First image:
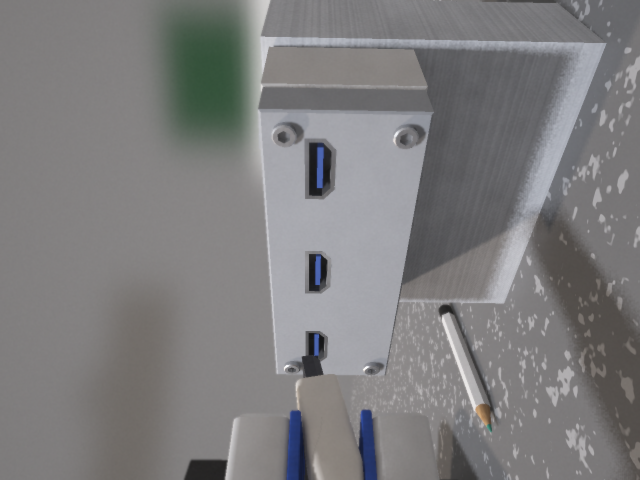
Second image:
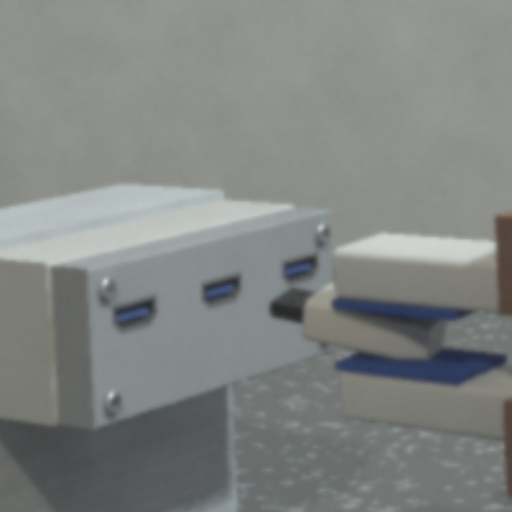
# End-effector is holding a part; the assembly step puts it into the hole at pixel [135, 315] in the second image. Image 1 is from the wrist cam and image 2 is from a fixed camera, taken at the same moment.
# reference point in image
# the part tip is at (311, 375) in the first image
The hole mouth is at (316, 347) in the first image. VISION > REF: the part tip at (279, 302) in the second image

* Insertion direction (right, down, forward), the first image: [0.00, -0.66, 0.75]
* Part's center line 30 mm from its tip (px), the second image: (401, 329)
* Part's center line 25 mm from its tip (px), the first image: (330, 457)

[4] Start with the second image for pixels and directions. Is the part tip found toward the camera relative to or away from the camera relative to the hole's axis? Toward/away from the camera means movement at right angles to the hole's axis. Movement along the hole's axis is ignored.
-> Away
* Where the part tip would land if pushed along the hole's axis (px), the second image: (193, 294)

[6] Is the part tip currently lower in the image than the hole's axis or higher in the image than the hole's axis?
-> Higher

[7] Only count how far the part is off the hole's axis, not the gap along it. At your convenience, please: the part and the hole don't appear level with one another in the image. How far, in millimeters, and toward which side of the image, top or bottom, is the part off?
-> Toward the top, 6 mm
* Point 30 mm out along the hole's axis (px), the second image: (238, 326)
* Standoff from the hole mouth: 26 mm
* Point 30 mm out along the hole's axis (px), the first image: (315, 436)
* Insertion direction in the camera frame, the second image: [-0.75, -0.04, 0.65]

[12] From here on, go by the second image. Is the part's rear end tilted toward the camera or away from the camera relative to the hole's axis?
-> Away

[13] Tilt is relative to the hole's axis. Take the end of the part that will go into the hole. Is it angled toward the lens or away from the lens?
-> Toward the lens
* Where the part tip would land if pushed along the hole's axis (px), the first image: (313, 300)
